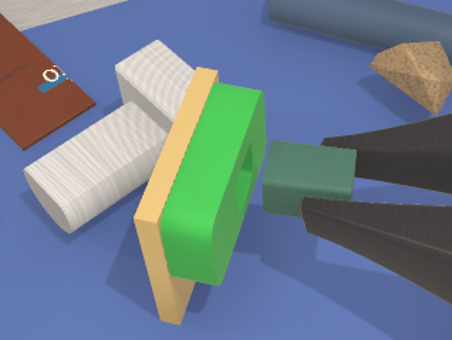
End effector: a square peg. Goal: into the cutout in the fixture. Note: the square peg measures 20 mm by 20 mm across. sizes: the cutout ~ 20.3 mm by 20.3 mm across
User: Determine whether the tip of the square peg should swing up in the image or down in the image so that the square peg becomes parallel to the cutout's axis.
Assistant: up
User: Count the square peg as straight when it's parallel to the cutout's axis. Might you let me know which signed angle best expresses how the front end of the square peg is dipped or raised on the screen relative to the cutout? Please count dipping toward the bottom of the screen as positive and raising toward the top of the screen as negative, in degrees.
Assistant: +5°
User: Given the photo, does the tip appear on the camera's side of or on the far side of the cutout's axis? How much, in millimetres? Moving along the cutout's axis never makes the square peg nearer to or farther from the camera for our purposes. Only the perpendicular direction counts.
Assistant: Unclear from this view: somewhere between 7.0 mm to the camera's side and 5.0 mm to the far side. I'd look again from closer, or from another side.
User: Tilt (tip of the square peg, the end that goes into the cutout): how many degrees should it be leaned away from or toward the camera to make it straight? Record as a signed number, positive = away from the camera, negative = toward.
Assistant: 3°
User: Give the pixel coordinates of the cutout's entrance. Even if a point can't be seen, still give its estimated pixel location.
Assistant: (245, 178)
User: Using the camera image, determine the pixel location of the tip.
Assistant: (267, 176)
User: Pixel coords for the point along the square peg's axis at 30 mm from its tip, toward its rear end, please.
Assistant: (350, 186)
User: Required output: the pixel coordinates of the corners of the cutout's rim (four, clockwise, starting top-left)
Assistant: (251, 140), (253, 173), (238, 217), (235, 184)
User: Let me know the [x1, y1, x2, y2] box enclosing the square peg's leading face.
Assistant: [261, 137, 272, 215]
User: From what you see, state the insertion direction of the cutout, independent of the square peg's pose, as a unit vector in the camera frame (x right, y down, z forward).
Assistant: [-0.97, -0.20, 0.13]
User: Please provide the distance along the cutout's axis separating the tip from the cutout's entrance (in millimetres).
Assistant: 8.3 mm
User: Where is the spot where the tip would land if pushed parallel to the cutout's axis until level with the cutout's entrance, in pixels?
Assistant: (244, 172)
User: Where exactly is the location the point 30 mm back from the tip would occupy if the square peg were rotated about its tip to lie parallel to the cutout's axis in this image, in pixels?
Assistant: (349, 193)
